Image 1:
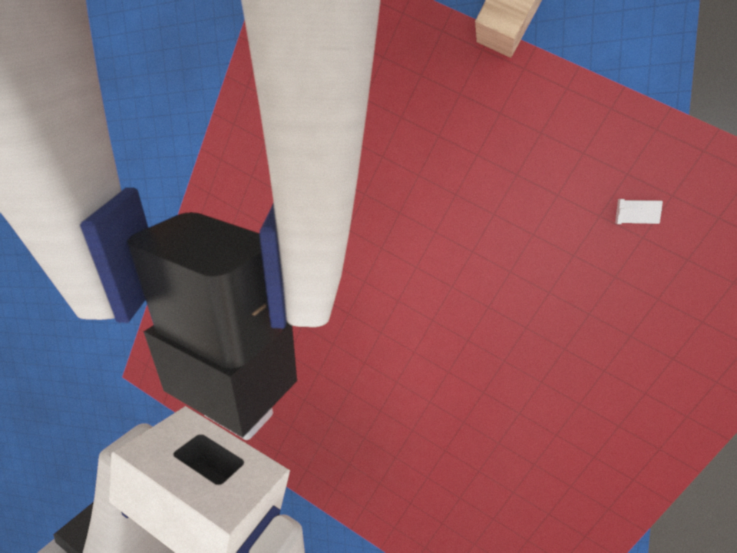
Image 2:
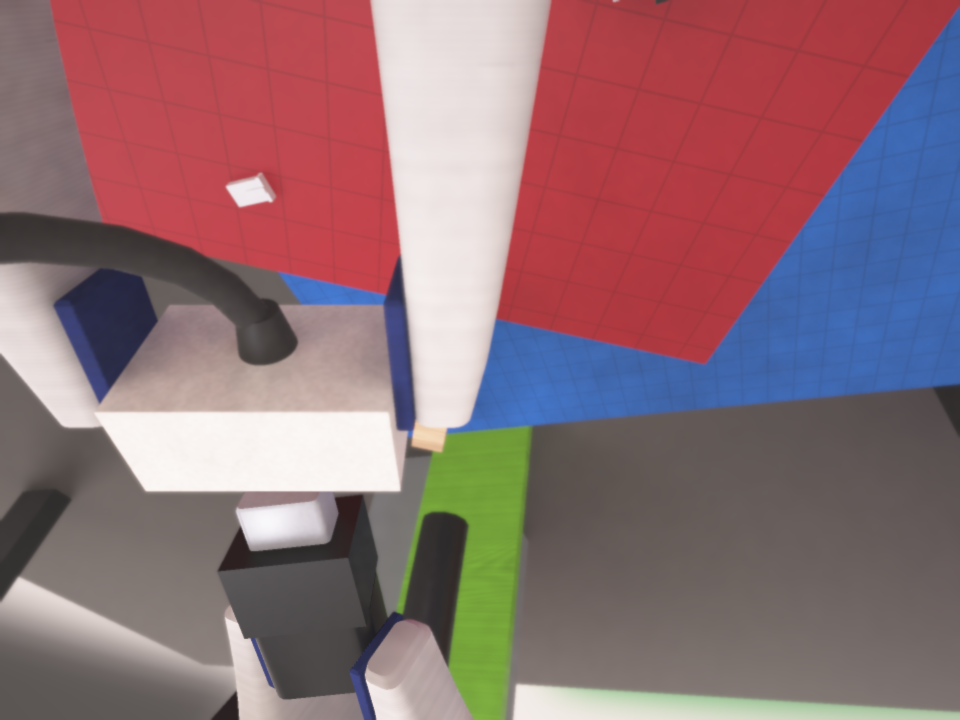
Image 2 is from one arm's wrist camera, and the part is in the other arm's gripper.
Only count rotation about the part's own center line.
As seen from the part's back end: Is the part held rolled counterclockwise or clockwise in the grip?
clockwise

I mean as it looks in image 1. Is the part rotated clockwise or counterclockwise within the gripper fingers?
clockwise
